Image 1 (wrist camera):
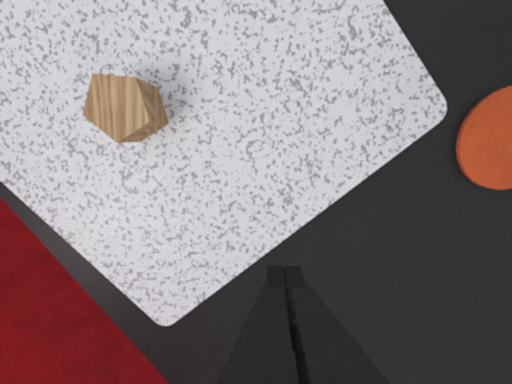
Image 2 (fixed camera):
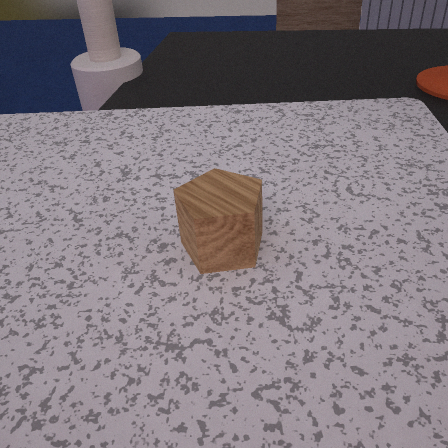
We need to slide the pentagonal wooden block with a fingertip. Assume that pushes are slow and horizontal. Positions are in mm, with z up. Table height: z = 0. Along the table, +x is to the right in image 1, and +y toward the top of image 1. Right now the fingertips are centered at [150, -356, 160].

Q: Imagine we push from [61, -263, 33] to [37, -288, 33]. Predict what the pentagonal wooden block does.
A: It slides, and turns clockwise by about 35° (seen from above).
